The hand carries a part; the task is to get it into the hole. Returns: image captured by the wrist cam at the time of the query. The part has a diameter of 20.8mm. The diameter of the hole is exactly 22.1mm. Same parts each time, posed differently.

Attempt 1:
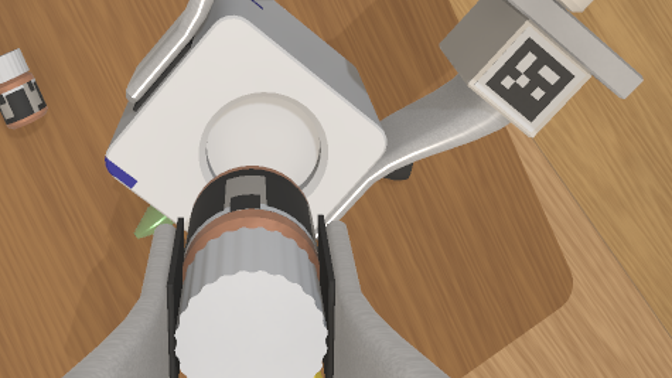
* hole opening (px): [263, 154]

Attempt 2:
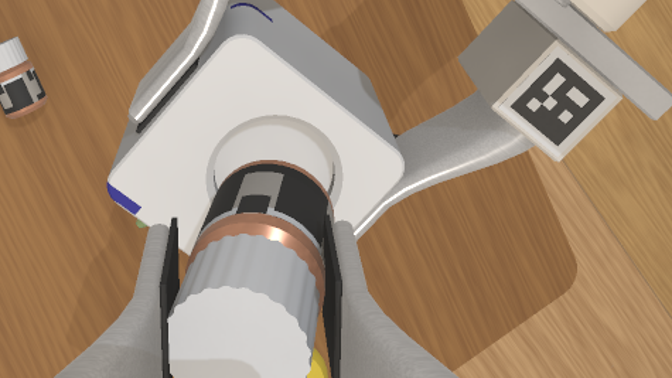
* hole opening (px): [274, 179]

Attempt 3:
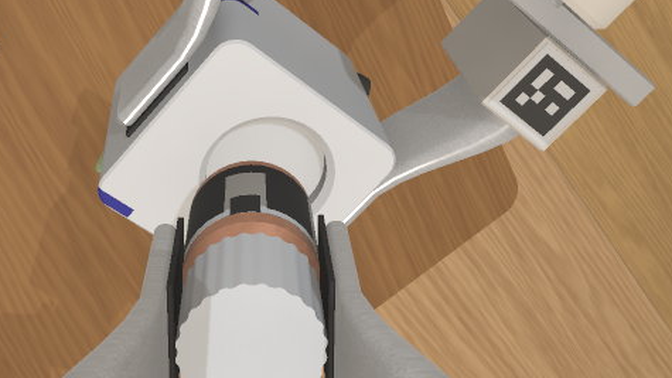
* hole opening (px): [267, 177]

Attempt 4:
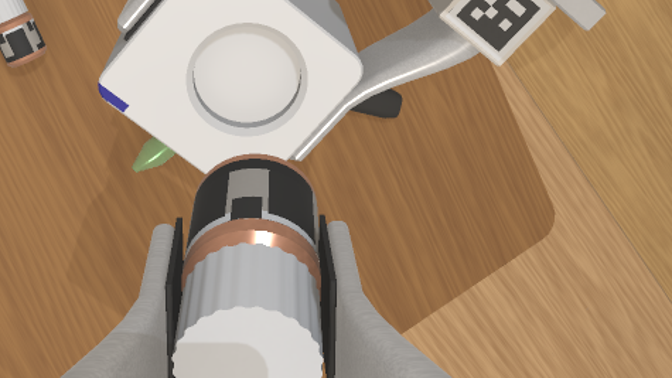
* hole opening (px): [247, 80]

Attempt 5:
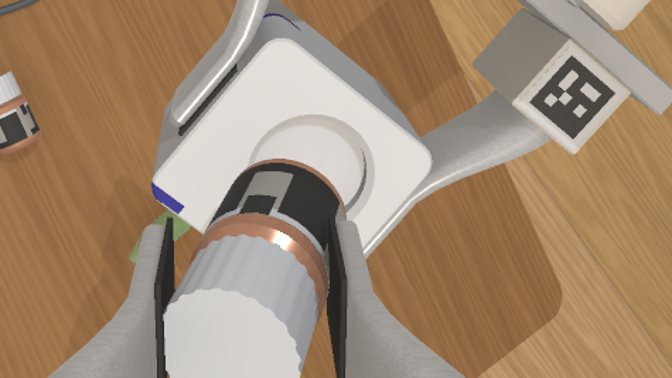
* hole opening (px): [310, 176]

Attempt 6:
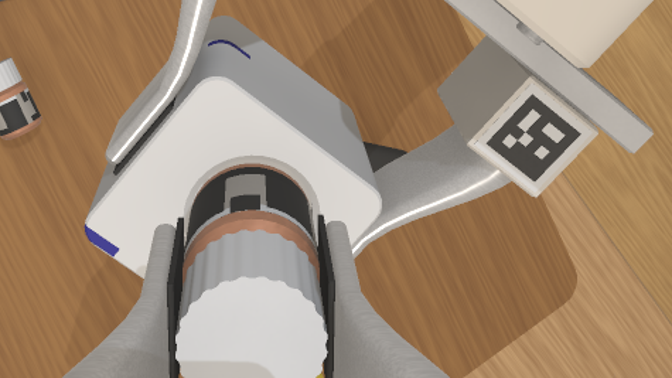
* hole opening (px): [252, 218]

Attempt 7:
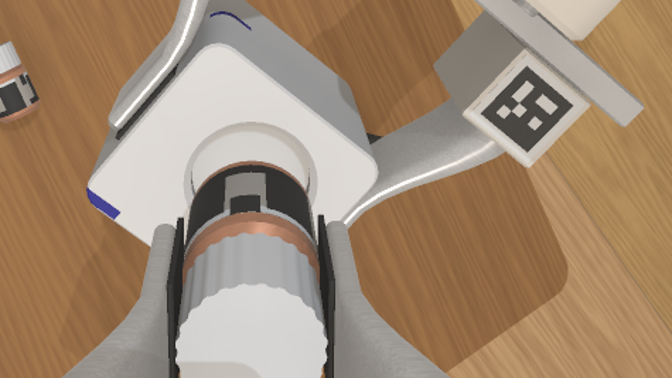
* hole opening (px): [250, 184]
